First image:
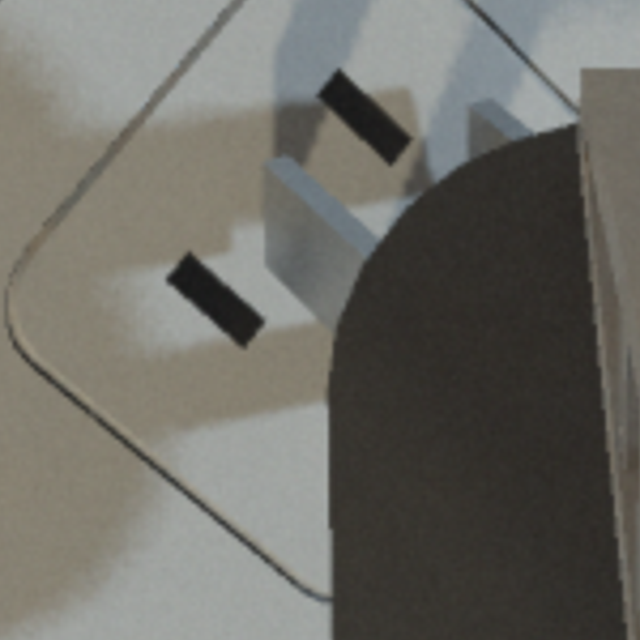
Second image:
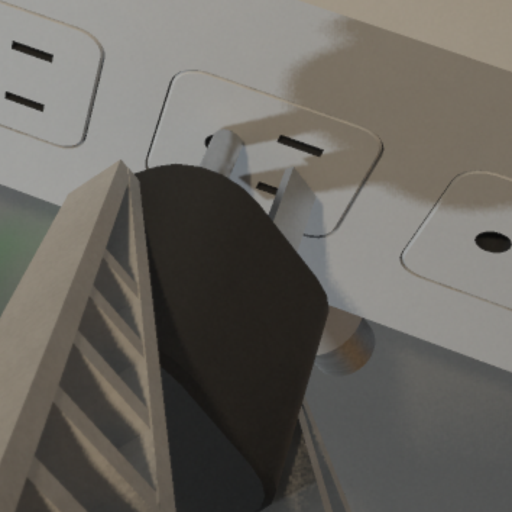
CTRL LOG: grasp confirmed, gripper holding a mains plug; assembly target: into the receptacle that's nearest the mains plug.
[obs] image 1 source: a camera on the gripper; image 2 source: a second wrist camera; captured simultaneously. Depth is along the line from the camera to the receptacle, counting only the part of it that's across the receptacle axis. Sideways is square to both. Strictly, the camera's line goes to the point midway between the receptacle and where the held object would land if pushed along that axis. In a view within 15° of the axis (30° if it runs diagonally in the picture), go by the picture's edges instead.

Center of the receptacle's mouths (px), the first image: [348, 261]
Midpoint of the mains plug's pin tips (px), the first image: [377, 260]
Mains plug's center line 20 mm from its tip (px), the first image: [573, 440]
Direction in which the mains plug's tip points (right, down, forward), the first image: [-0.50, -0.28, 0.82]
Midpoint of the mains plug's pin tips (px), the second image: [249, 166]
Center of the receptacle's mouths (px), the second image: [256, 158]
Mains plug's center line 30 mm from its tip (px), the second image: [187, 317]
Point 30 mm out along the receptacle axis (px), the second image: [211, 327]
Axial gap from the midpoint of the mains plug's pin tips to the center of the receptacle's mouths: 1.2 mm
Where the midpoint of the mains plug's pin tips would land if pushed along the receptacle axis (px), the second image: [251, 160]
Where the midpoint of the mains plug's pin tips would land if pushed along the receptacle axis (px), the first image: [366, 253]
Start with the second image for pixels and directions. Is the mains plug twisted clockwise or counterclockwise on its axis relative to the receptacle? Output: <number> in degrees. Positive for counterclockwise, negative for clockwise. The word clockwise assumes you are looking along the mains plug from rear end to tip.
-39
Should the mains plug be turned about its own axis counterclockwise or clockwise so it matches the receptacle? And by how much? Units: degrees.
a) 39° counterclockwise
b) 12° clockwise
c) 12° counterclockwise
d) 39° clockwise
a
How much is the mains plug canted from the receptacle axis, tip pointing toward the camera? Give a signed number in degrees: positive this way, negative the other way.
-6
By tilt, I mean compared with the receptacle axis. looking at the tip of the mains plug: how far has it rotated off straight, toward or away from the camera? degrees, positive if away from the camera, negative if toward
+6°
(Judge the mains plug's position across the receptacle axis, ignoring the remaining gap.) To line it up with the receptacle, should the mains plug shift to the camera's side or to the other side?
the camera's side
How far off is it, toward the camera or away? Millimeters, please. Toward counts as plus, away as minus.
-0.9 mm
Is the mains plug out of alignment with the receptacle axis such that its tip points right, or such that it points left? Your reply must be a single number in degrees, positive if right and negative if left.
5
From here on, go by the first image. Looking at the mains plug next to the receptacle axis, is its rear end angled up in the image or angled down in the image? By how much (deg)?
Down, 6°
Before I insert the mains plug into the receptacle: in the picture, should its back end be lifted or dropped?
Lifted
